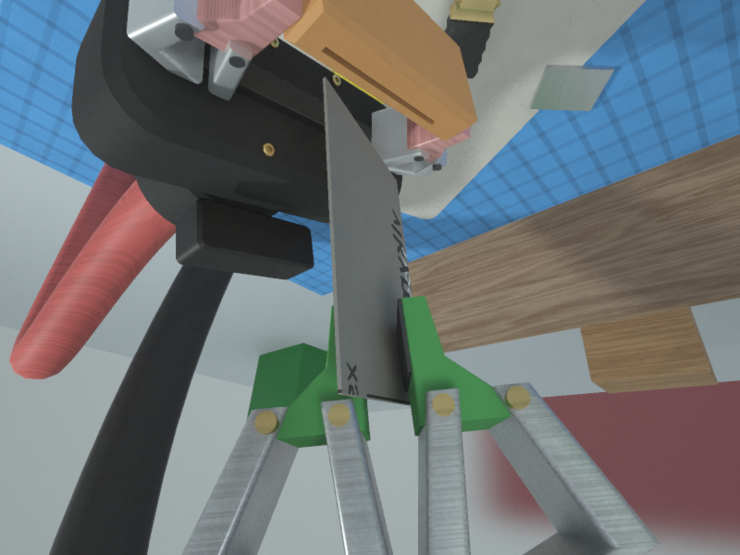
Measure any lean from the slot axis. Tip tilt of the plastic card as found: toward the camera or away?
As found, the tip is tilted 9° away from the camera.

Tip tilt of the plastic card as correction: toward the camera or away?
As correction, the tip should be tilted 9° toward the camera.

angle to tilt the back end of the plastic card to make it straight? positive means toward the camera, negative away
-9°

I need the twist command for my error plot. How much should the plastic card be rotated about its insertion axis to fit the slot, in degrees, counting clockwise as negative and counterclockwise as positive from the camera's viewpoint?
19°

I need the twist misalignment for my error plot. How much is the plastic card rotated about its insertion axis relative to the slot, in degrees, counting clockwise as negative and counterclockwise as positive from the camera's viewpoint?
-19°

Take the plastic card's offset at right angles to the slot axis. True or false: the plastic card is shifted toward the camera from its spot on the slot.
False

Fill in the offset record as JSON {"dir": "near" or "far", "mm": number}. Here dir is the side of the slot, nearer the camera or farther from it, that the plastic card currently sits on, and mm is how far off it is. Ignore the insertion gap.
{"dir": "far", "mm": 6.3}

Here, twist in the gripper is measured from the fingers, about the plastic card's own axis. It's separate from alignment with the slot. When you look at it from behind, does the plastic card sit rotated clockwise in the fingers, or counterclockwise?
counterclockwise

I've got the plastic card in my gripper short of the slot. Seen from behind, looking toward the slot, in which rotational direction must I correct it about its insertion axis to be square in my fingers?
Clockwise

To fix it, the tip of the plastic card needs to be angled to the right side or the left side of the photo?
It needs to be angled to the left side.

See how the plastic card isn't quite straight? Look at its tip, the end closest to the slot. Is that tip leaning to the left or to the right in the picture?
Right

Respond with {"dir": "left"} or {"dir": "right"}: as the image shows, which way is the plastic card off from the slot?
{"dir": "left"}

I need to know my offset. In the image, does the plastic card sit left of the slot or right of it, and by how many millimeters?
Left of it, 9.5 mm

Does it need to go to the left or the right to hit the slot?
right
